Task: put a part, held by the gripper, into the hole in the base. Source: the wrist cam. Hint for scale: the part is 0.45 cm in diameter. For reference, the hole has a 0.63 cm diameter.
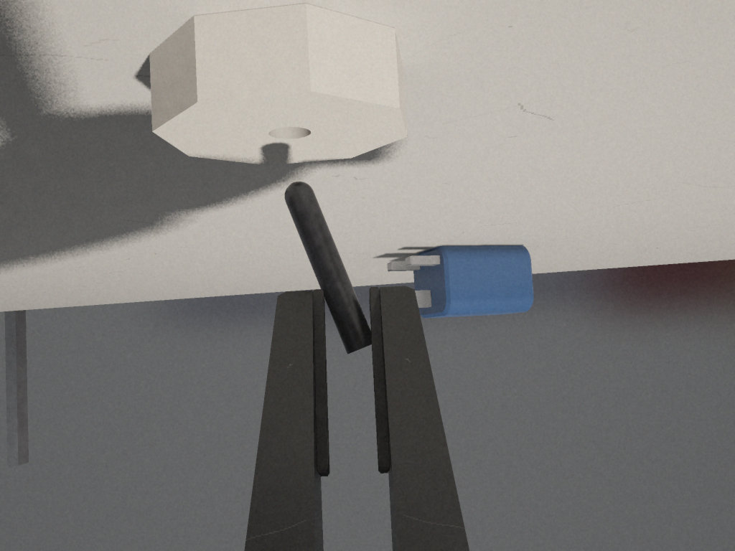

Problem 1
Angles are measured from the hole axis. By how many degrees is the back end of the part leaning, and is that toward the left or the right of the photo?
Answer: 19°, toward the right.
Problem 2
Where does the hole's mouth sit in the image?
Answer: [289, 133]
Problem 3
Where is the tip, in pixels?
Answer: [294, 182]
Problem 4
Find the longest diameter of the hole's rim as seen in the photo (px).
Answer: 42
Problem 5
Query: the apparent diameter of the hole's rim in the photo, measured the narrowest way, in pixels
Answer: 12
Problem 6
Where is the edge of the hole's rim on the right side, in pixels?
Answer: [310, 132]
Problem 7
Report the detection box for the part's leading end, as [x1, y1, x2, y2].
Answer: [287, 180, 300, 185]
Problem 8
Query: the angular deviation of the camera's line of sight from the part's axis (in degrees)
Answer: 77
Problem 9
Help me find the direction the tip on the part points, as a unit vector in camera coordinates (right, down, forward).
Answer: [-0.38, -0.92, 0.07]
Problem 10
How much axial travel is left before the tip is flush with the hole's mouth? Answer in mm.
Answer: 8 mm
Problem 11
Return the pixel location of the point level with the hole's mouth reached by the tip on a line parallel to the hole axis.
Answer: [291, 133]
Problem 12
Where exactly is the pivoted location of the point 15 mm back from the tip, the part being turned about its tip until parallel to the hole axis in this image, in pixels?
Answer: [299, 283]
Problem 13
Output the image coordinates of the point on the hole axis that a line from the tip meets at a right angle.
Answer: [292, 182]
